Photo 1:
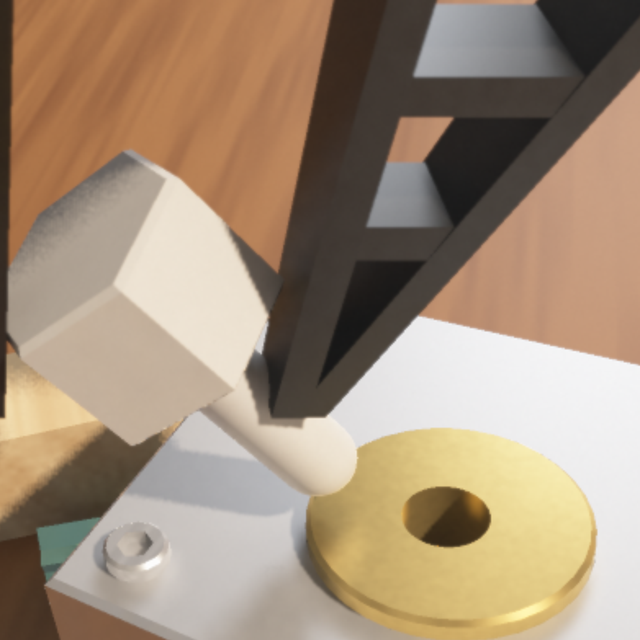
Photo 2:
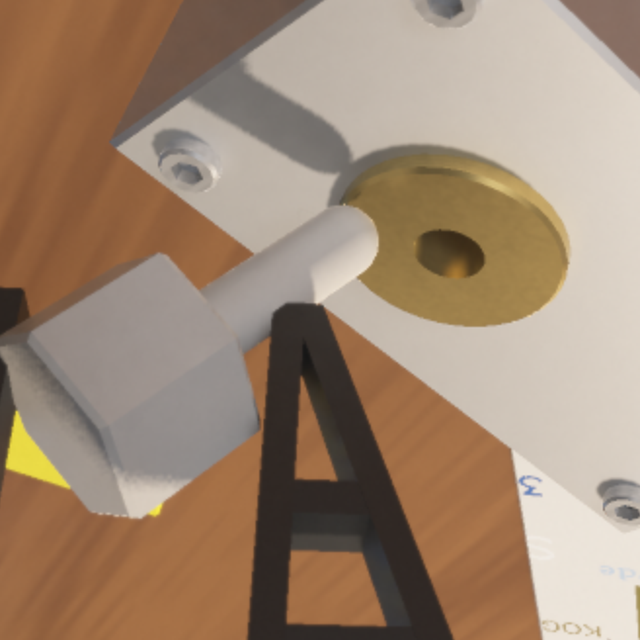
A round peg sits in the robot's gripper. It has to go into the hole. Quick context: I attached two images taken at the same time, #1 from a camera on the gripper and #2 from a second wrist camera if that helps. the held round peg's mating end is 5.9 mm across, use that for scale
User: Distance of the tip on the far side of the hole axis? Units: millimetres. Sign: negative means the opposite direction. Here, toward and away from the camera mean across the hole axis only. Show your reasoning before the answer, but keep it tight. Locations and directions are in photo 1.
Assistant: Photo 1: tip at [338, 476], hole at [445, 516]
Photo 2: tip at [368, 224], hole at [449, 254]
Let g be the gap along the axis, d the offset away from photo 1's camera, and s the offset to the right in photo 1
s ≈ -7.6 mm
In photo 1 it looks 2.5 mm out along the axis: 0.69 g + 0.73 d + 0.04 s = 2.5
In photo 2 it looks -0.7 mm out along the axis: 0.77 g - 0.62 d + 0.12 s = -0.7
Solving: g = 1.9 mm, d = 2.0 mm
Answer: 2.0
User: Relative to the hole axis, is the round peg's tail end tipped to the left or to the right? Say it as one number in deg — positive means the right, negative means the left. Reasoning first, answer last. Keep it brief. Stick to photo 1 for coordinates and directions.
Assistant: Tip at [338, 476]
20 mm back along its center line: [168, 329]
If it were straight, that would be at [327, 263]
The difference has a component of 160.5 px to the left
At about 15.05 px/mm, that's 160.5 / 15.05 = 10.7 mm
Its tail end leans asin(10.7 / 20) = 32° that way, so its tip points to the right
Answer: -32
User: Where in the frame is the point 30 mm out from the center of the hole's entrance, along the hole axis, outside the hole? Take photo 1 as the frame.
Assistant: [455, 164]
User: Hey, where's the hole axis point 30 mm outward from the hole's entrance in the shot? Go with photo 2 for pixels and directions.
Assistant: [364, 577]
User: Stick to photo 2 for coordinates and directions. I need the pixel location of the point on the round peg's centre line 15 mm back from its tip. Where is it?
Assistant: [224, 320]
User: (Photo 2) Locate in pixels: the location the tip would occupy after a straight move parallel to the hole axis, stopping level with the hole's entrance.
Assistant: [373, 206]
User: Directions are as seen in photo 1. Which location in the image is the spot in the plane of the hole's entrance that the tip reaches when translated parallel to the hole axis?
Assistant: [339, 495]
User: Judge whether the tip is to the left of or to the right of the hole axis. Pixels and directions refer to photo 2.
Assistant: Left
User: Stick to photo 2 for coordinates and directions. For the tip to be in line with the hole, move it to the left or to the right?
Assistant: Right
